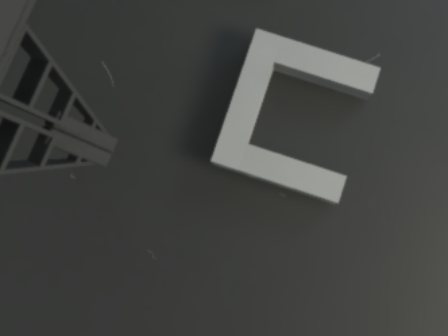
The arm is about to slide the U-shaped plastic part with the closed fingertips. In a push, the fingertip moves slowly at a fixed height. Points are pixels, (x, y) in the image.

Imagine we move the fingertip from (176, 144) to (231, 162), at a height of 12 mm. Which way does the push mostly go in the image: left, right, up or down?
right

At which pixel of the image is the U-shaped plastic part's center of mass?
(283, 113)

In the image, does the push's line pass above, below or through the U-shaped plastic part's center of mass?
Below it

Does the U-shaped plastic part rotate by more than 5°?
Yes.
